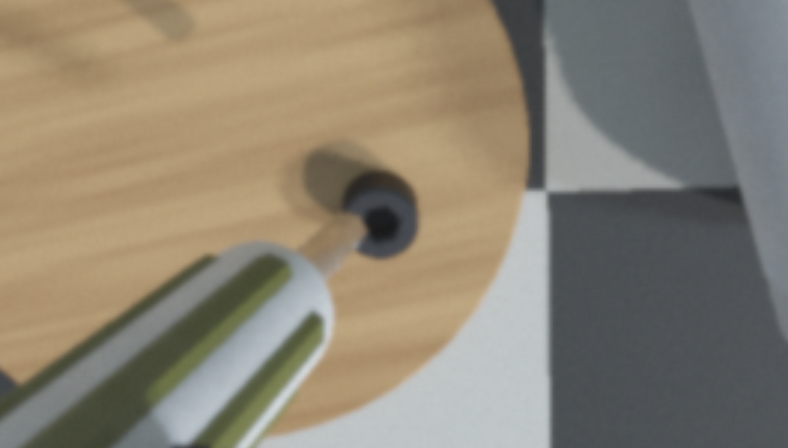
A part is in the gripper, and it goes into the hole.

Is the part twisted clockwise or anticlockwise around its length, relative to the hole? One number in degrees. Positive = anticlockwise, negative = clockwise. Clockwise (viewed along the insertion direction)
-17.6

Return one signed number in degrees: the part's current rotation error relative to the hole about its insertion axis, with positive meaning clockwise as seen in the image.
17.6

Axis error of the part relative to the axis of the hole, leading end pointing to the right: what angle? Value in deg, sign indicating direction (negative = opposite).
8.5

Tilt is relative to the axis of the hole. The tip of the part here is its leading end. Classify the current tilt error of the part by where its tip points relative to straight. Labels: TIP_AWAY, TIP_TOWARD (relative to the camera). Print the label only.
TIP_AWAY

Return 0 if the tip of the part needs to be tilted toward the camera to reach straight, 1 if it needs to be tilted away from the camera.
0

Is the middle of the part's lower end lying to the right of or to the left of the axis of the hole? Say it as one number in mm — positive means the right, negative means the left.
-3.4

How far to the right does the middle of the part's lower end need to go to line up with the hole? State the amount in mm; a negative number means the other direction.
3.4

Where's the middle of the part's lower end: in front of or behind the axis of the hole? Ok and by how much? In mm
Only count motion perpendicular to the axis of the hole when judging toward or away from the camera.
In front, 6.0 mm

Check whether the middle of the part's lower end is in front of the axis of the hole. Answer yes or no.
Yes

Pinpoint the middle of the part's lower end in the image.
(347, 230)

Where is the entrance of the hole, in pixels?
(380, 225)

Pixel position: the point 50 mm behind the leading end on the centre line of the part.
(249, 323)

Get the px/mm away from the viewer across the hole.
8.5

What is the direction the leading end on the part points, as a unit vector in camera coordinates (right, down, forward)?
[0.24, -0.06, 0.97]

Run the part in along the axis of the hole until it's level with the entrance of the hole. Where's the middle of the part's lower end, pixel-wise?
(347, 174)
